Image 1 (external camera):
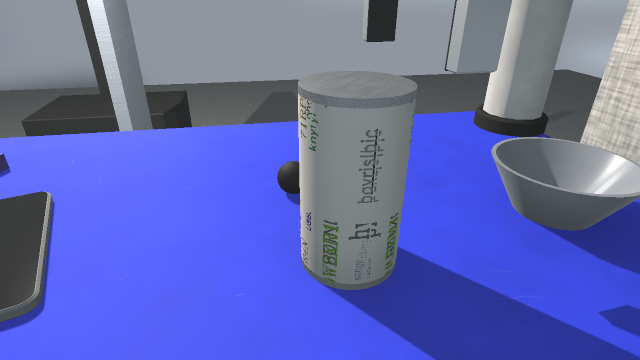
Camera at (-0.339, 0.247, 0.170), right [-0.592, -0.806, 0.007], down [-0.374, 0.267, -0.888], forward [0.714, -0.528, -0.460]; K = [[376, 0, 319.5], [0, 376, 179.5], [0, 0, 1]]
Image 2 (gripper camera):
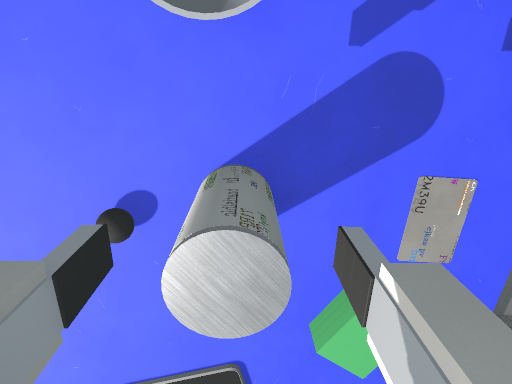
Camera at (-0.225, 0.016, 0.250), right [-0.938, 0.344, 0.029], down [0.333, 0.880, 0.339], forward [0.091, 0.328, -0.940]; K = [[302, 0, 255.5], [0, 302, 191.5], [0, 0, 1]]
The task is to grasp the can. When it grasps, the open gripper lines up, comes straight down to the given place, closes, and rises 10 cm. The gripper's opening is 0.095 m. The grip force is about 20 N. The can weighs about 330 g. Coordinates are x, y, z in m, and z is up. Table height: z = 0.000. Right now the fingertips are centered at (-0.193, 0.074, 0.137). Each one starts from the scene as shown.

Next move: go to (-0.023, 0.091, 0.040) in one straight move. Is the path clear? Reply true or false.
false

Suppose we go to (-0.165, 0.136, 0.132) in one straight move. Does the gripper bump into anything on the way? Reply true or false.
false

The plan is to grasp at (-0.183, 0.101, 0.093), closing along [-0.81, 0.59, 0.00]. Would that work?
Yes

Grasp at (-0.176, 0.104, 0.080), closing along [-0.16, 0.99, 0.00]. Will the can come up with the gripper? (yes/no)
yes

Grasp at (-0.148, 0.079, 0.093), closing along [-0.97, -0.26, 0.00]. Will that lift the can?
No.

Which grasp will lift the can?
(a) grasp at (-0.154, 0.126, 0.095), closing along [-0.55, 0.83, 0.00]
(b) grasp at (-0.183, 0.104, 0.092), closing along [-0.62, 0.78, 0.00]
(b)

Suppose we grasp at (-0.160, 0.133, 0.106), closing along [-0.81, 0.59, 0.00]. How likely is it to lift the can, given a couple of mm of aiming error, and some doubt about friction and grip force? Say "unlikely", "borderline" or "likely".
unlikely

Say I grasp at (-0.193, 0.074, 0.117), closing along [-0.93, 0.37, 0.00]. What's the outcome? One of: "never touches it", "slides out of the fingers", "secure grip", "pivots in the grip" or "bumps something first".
slides out of the fingers

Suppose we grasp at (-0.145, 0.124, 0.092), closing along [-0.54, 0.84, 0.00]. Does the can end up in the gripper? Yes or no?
No

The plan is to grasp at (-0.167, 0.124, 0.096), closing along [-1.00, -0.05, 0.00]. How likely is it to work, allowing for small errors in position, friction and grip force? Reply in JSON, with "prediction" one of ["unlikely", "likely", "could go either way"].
{"prediction": "could go either way"}
